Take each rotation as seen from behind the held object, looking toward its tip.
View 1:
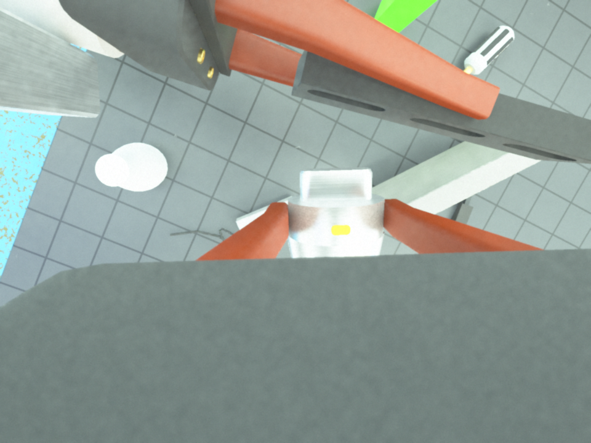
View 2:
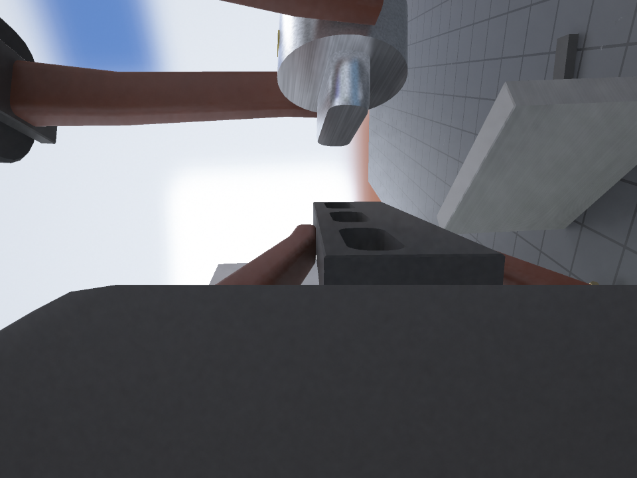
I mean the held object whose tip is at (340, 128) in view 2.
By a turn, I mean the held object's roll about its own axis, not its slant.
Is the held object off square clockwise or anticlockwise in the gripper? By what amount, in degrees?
0.0°
